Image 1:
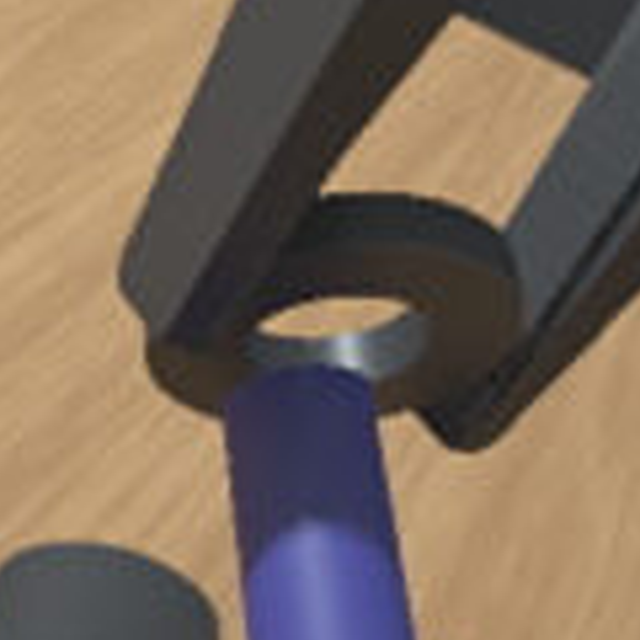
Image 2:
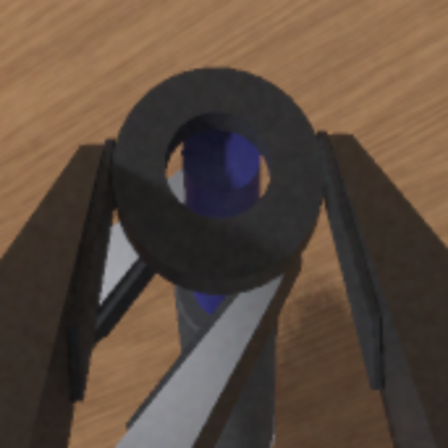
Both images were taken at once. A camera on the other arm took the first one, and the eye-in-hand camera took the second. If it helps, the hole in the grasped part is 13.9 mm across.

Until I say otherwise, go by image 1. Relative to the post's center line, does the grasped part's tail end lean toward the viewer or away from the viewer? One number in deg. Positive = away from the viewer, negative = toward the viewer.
2
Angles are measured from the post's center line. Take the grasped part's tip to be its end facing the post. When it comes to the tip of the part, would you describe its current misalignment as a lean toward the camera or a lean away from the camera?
Toward
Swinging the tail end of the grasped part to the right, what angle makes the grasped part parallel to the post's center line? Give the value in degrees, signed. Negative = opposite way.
-2
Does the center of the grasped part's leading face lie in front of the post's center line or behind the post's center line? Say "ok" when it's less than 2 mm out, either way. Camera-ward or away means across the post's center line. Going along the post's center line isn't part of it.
in front
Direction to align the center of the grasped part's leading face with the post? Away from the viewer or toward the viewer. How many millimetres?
3.3 mm away
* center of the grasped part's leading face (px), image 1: (337,345)
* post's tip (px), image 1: (296,398)
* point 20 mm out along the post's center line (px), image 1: (261,156)
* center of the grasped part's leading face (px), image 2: (217,179)
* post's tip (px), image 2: (221,152)
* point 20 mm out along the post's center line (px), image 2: (217,63)
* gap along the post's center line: 1.9 mm
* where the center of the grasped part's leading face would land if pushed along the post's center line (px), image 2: (217,187)
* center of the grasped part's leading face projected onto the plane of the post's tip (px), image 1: (341,371)
